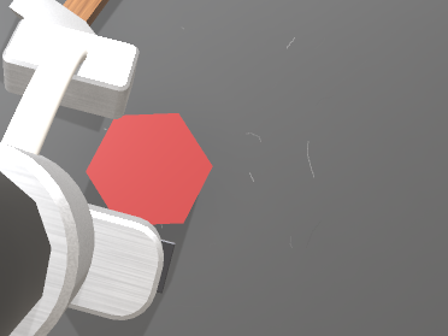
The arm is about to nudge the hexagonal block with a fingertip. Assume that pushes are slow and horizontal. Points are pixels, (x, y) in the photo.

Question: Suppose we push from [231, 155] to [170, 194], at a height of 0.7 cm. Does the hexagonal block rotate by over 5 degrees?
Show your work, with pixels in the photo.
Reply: In the photo, it goes mostly left.
The center of mass is at [149, 169].
The push's line passes below the center of mass.
Pushing left, below the center of mass, turns it clockwise.
Answer: Yes
